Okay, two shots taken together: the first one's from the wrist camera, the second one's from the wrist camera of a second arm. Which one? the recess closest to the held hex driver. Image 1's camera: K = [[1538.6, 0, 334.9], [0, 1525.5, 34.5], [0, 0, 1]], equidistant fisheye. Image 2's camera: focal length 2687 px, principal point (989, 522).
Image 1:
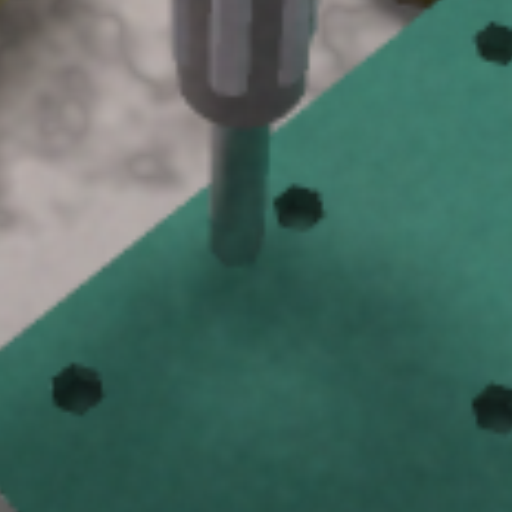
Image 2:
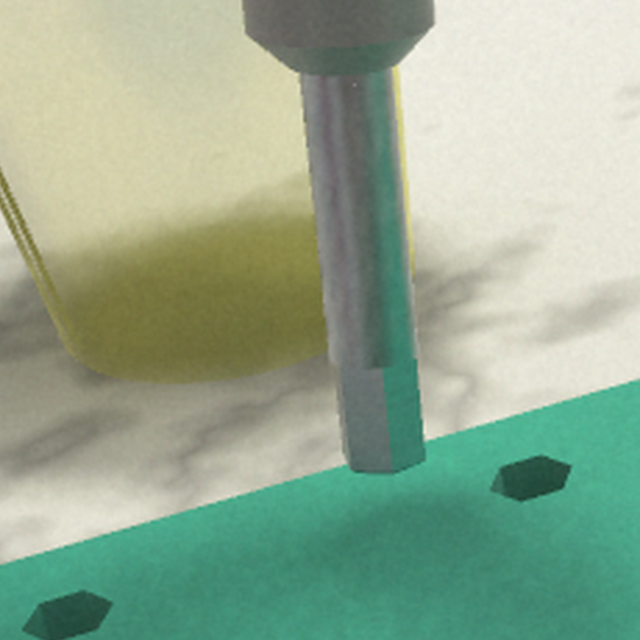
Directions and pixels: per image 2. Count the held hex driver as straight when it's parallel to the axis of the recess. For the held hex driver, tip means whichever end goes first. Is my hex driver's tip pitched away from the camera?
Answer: No.
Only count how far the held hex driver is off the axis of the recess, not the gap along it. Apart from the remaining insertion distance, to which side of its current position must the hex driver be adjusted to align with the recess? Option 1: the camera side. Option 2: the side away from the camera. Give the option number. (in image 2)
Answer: 2
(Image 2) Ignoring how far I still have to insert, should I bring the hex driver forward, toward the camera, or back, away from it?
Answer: I should bring it back.
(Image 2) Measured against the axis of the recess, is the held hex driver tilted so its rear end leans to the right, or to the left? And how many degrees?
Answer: Right, 7°
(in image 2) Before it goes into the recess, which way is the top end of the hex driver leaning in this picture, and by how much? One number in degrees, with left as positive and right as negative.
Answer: -7°
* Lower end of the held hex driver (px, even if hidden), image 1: (236, 248)
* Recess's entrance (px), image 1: (299, 208)
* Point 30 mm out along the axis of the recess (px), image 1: (307, 119)
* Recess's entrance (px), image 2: (531, 478)
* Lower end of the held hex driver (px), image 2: (384, 462)
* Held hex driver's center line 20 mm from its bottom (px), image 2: (363, 243)
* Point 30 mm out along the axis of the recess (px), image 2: (470, 179)
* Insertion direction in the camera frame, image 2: [0.08, 0.83, 0.55]
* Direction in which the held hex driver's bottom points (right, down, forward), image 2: [0.00, 0.92, 0.40]
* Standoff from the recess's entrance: 6.1 mm
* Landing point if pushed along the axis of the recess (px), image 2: (398, 520)
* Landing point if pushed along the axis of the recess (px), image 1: (236, 263)
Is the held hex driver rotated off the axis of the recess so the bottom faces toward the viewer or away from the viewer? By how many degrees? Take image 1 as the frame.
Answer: Toward, 11°
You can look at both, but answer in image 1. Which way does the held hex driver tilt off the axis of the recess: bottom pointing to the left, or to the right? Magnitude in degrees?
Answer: 0°
